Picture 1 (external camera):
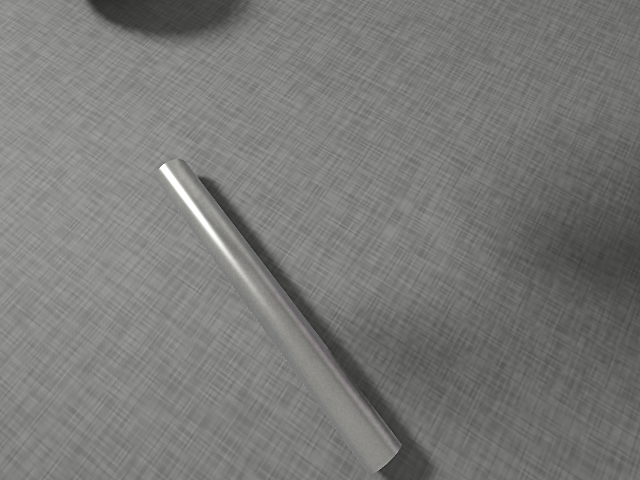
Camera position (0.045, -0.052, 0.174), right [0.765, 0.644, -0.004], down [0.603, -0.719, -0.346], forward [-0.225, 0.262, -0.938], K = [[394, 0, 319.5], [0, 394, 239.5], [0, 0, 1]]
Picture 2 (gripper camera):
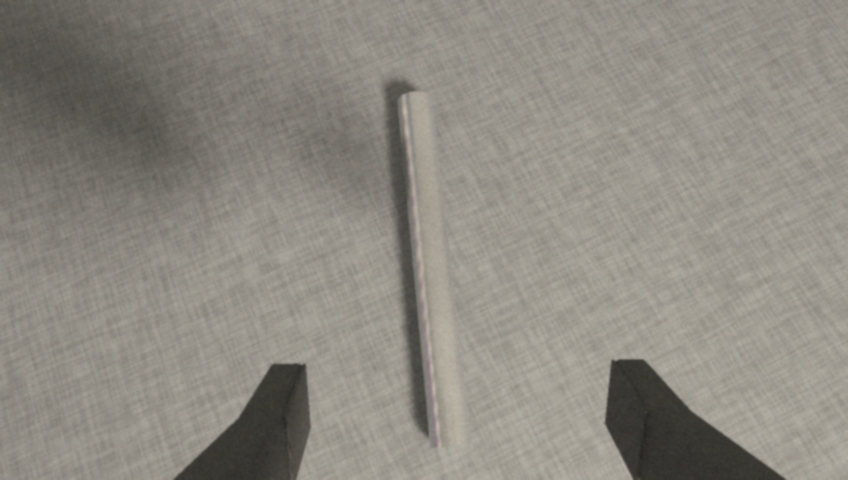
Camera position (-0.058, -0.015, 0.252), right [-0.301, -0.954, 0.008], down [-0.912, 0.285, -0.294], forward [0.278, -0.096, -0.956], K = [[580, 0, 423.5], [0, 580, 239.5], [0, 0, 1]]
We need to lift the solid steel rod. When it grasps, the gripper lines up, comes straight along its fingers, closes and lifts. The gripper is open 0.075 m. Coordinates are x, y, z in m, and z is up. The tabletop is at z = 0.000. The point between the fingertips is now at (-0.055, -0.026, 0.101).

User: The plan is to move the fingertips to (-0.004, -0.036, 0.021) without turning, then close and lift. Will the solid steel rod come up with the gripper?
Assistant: No.

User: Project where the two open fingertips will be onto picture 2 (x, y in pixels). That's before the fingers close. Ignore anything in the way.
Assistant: (335, 271) and (518, 269)

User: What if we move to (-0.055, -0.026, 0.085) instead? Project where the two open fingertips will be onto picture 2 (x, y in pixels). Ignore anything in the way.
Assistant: (319, 398) and (589, 394)

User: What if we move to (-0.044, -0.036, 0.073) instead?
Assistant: (348, 352) and (593, 349)

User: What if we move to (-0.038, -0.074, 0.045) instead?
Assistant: (455, 313) and (663, 310)
